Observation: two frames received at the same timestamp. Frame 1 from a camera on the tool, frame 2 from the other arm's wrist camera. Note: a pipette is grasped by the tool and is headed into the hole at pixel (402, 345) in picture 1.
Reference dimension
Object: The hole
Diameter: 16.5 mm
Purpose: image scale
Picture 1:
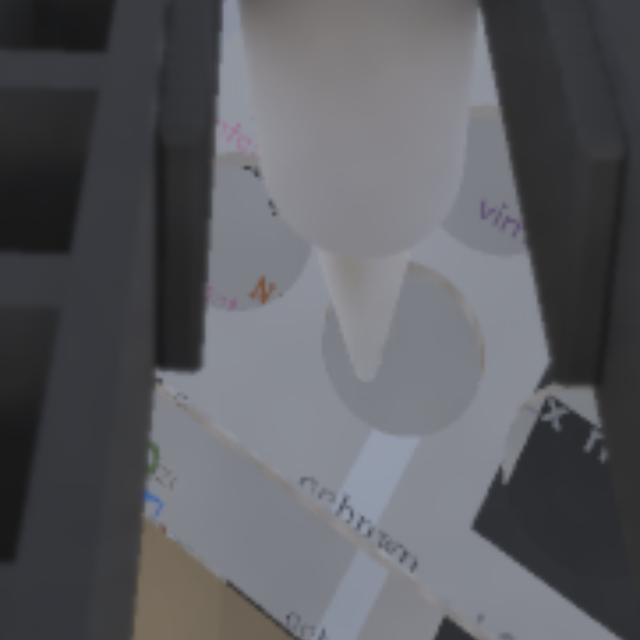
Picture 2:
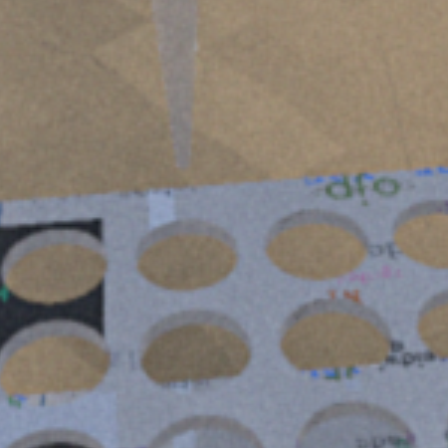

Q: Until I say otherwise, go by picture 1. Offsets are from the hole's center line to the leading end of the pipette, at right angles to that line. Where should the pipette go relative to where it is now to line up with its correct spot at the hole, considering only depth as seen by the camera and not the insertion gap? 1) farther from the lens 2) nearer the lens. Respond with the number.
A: 1
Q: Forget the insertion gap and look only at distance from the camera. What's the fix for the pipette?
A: Move it away from the camera.
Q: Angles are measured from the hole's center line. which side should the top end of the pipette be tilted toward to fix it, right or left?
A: right
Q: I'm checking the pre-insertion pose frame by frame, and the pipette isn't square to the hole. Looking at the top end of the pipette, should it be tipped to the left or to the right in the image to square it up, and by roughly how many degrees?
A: To the right, about 3.1°
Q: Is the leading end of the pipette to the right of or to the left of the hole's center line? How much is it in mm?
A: left, 3 mm
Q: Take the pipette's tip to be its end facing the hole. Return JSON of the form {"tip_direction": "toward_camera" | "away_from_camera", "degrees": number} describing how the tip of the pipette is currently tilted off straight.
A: {"tip_direction": "away_from_camera", "degrees": 4.1}
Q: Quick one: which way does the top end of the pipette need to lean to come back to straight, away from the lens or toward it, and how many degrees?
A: Away from the lens, 4.1°
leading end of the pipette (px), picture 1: (365, 369)
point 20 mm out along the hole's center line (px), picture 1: (419, 263)
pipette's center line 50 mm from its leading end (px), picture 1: (361, 150)
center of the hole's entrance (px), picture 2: (186, 254)
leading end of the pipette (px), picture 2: (183, 165)
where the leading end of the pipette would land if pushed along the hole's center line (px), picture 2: (187, 221)
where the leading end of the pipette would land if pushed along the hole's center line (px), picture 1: (358, 412)
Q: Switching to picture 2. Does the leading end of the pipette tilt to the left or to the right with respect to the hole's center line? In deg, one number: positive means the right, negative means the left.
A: -1.6
